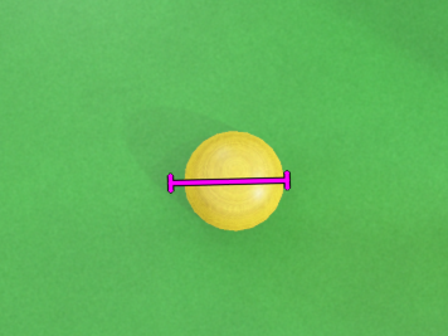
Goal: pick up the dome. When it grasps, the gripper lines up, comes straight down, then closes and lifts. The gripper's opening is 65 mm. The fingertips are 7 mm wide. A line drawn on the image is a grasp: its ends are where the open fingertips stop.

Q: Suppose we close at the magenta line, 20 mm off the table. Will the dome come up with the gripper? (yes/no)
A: no
